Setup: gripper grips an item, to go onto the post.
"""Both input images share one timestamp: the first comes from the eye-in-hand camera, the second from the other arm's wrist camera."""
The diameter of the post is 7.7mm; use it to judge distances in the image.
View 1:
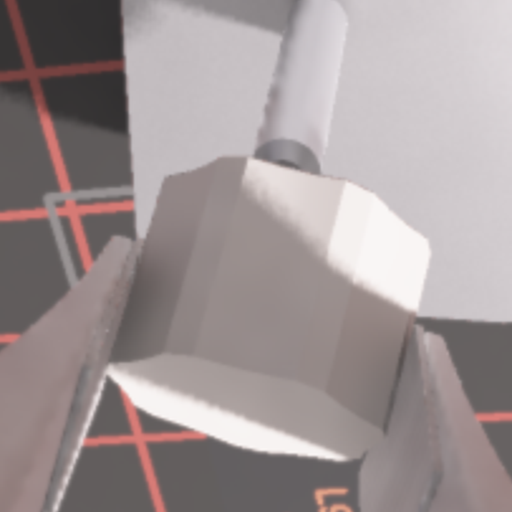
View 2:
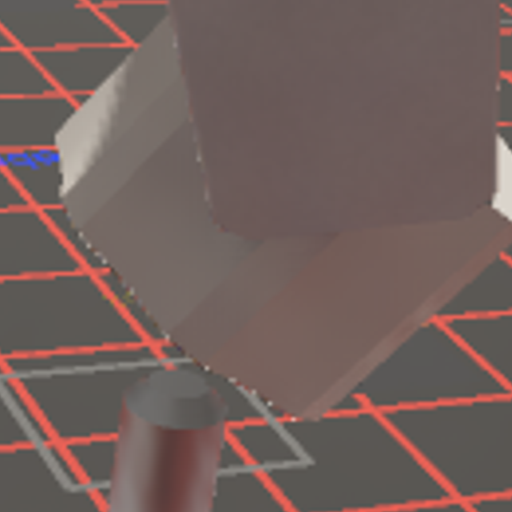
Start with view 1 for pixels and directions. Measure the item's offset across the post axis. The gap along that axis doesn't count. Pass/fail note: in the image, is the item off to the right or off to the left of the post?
Off to the right
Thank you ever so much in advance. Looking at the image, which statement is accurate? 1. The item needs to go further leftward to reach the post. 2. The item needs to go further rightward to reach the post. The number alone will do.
1
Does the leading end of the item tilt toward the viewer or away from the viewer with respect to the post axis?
toward
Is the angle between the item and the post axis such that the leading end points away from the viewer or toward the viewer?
toward
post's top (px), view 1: [283, 178]
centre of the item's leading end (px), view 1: [295, 224]
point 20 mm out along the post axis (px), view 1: [260, 284]
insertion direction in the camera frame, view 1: [0.08, -0.61, 0.79]
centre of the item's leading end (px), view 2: [194, 272]
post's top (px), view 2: [178, 383]
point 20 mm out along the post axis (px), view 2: [217, 127]
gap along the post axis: 8.0 mm
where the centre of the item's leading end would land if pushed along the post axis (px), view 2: [180, 369]
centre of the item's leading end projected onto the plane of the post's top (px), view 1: [303, 185]
